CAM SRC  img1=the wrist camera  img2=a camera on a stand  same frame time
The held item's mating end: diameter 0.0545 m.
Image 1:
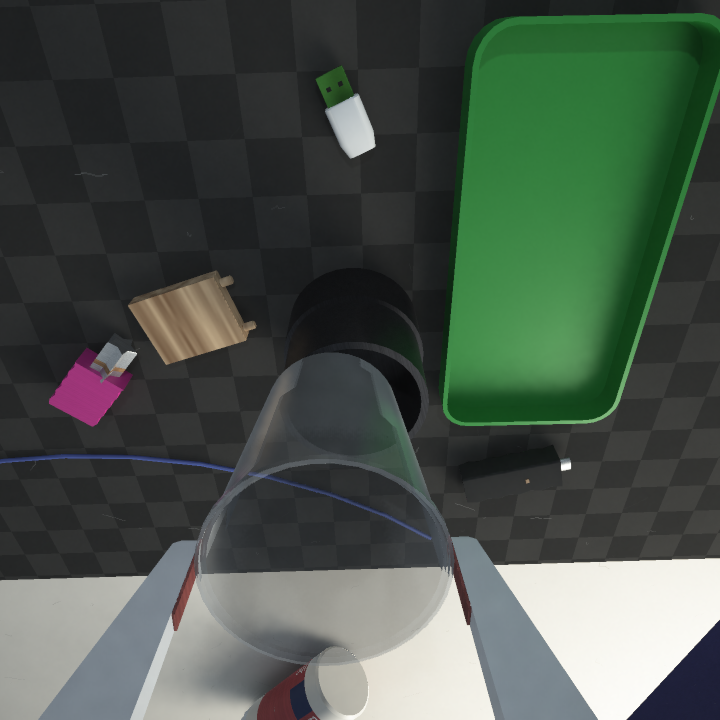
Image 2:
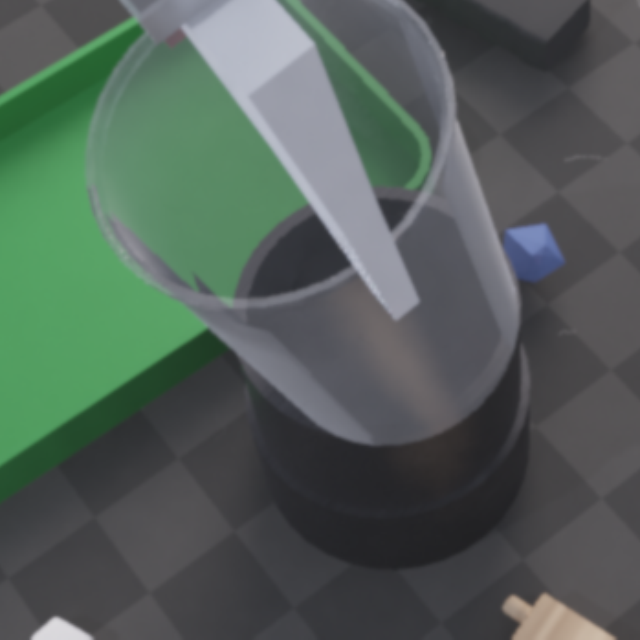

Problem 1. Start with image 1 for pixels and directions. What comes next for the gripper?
Tilt the held item's tail end 12° away from the camera, pivoting on its tip. Move the held item 9.3 mm right. Then slide it straight in.
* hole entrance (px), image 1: (354, 405)
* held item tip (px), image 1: (332, 413)
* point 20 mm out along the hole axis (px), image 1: (354, 436)
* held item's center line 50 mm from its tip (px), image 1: (329, 480)
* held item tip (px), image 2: (395, 324)
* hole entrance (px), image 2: (375, 307)
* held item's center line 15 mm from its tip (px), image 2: (377, 298)
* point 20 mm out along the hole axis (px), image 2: (368, 260)
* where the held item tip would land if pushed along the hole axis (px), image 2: (396, 338)
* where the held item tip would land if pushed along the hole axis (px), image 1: (332, 404)
